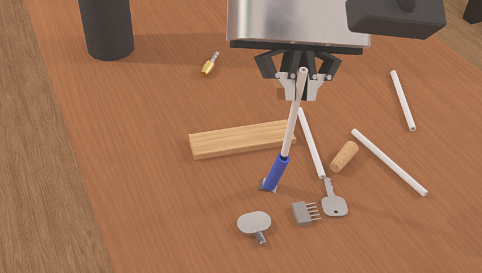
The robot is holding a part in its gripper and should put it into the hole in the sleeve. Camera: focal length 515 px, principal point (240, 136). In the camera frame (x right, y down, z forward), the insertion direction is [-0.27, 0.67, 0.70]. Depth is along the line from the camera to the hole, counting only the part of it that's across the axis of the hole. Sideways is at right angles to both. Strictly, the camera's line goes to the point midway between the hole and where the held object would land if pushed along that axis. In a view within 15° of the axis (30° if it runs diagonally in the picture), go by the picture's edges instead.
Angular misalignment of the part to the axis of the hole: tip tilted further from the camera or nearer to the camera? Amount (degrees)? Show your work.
If it were straight, the part would be seen about 46° from end-on
It's seen about 40° from end-on
Its rear end leans 46 - 40 = 6° nearer to the camera, so its tip points further from the camera
Final answer: Further, 6°
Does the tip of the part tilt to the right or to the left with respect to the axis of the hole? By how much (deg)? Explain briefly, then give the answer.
Tip at (284, 153)
50 mm back along its center line: (291, 121)
If it were straight, that would be at (301, 120)
The difference has a component of 8.0 px to the left
At about 1.04 px/mm, that's 8.0 / 1.04 = 7.7 mm
Its rear end leans asin(7.7 / 50) = 9° that way, so its tip points to the right
Final answer: Right, 9°
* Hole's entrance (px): (283, 157)
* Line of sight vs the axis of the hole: 46°
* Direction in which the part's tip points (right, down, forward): [-0.08, 0.65, 0.76]
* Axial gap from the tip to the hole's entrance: 1.3 mm
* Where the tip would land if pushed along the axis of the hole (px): (284, 154)
